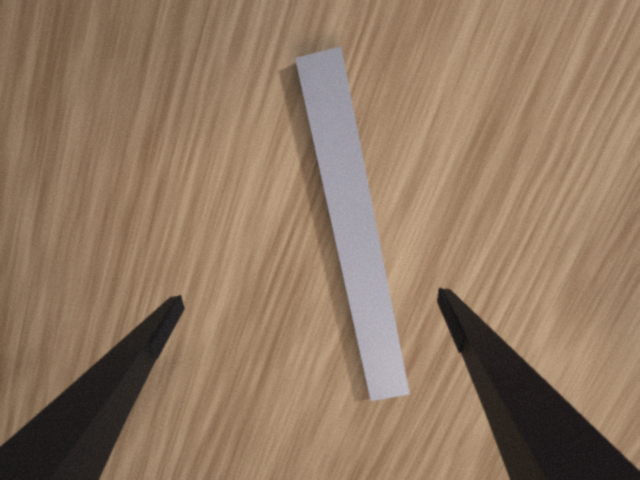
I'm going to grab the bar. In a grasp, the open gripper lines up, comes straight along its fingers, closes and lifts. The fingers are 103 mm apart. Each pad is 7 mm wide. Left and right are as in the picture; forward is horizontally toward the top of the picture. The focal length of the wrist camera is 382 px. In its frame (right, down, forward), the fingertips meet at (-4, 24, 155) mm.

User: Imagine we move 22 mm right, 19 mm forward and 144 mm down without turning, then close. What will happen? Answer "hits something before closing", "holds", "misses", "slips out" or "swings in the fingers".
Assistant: holds

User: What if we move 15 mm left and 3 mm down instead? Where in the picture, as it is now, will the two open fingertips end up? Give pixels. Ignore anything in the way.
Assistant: (151, 298) and (399, 291)

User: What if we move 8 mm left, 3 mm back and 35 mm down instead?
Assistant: (195, 280) and (401, 274)
